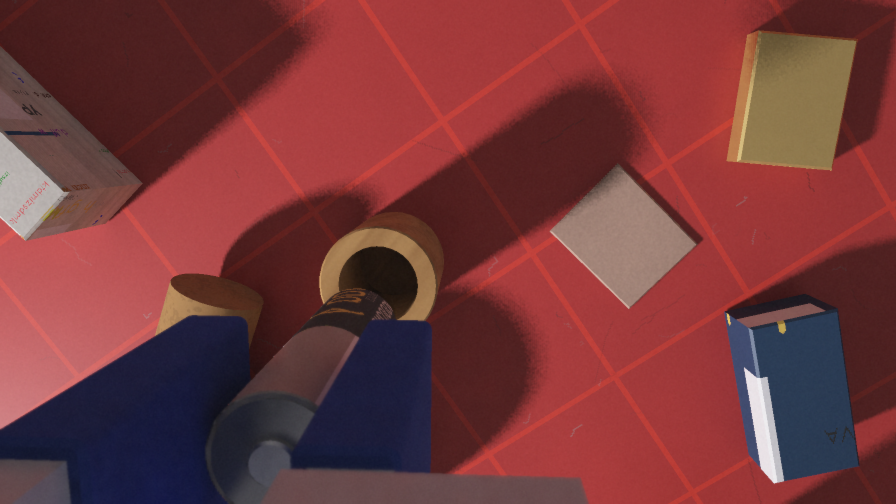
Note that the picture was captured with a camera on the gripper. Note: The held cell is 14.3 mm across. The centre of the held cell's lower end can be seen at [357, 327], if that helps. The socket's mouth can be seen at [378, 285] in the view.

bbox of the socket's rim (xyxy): [338, 246, 417, 323]
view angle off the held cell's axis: 18.0 degrees

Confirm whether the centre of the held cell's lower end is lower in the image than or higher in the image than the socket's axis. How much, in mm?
lower, 2 mm

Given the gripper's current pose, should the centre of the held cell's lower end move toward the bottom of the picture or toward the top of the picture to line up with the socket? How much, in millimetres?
up, 2 mm
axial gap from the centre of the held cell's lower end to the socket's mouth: 25 mm
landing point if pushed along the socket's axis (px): [378, 294]
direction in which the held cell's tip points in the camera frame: [0.01, -0.16, 0.99]

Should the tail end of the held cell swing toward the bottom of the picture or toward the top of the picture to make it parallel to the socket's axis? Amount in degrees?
down, 1.1 degrees

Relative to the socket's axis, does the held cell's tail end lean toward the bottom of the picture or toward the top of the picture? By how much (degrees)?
up, 1.1 degrees

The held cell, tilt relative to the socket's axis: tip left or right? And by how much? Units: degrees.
left, 0.9 degrees
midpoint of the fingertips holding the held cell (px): [309, 396]
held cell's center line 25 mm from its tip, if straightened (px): [324, 378]
